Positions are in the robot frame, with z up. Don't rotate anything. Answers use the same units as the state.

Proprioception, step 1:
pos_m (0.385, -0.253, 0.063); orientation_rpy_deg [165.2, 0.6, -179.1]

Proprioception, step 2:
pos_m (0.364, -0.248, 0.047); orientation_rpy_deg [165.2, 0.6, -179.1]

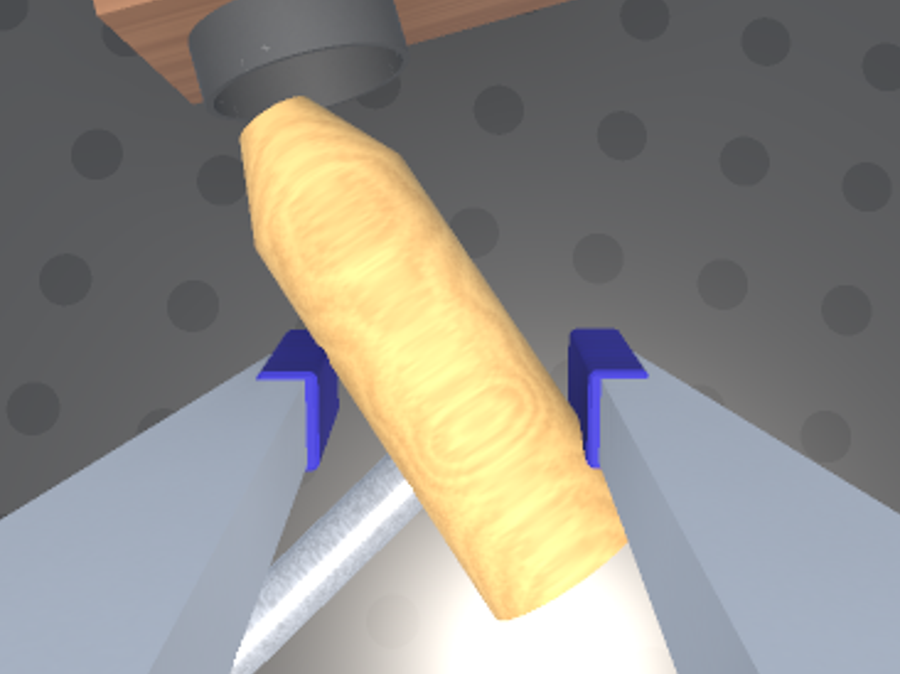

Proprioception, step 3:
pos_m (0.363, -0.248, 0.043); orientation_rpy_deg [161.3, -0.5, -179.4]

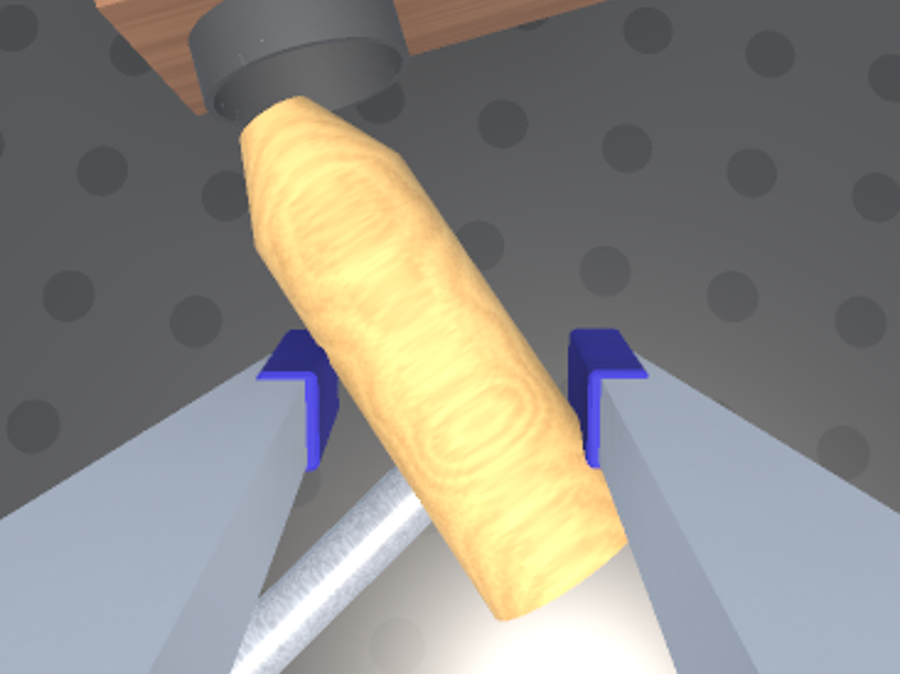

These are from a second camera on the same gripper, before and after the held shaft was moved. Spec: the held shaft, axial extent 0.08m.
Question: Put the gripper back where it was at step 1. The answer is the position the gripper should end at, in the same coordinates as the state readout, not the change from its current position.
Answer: (0.385, -0.253, 0.063)
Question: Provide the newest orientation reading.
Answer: [161.3, -0.5, -179.4]
